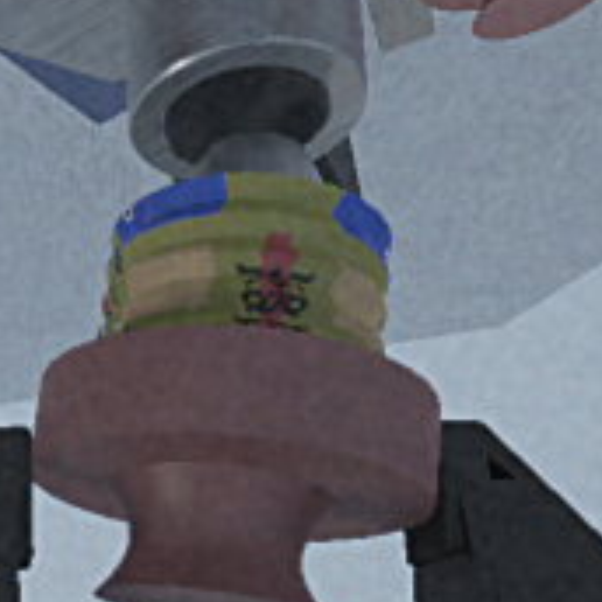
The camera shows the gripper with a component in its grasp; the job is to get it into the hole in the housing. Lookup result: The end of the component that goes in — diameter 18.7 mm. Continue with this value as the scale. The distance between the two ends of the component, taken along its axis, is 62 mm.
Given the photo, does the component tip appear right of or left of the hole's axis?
right
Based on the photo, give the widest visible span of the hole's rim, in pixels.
167 px
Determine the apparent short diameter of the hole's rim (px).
95 px
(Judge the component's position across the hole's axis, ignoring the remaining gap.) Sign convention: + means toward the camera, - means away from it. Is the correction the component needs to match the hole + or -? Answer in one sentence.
The correction is +.
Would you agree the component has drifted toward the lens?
No
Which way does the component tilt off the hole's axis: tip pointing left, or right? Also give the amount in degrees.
right, 8 deg
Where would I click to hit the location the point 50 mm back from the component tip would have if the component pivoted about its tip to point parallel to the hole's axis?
[272, 516]
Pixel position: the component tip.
[254, 163]
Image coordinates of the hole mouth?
[244, 121]
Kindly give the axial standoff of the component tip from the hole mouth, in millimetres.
2.5 mm
